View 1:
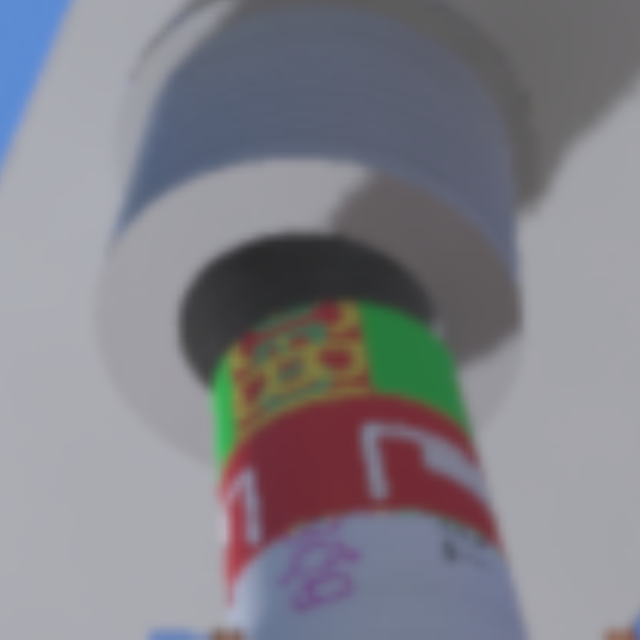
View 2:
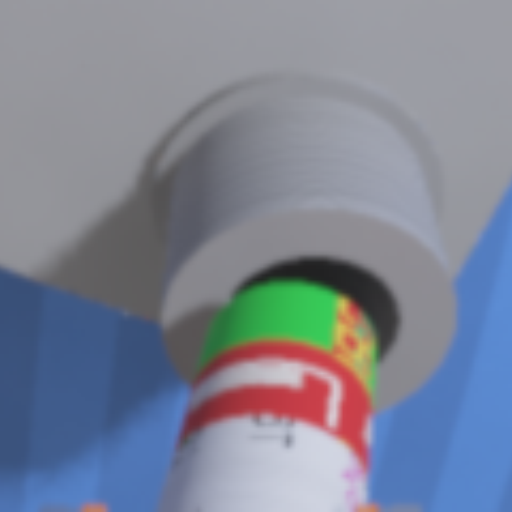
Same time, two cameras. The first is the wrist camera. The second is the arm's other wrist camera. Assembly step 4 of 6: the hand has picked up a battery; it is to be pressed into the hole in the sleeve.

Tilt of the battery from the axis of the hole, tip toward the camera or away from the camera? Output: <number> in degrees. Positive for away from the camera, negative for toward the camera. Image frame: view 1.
-1
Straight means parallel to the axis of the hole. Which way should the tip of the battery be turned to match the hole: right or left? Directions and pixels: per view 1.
Right
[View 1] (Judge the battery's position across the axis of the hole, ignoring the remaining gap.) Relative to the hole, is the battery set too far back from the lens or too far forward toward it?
Too far back from the lens, 0.9 mm.
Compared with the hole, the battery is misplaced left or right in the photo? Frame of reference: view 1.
Right
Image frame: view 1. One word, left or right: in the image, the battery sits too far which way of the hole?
right
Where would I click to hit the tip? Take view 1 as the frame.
[336, 392]
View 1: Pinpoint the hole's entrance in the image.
[308, 335]
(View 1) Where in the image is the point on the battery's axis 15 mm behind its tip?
[364, 560]
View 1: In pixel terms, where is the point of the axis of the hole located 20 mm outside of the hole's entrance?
[287, 544]
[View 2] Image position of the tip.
[291, 347]
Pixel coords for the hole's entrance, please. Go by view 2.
[310, 325]
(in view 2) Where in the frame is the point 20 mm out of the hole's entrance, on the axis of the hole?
[324, 474]
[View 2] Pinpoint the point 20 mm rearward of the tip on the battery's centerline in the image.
[264, 497]
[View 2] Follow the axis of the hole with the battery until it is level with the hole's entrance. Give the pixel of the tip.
[289, 317]
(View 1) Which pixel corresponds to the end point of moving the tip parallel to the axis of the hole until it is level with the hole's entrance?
[339, 349]
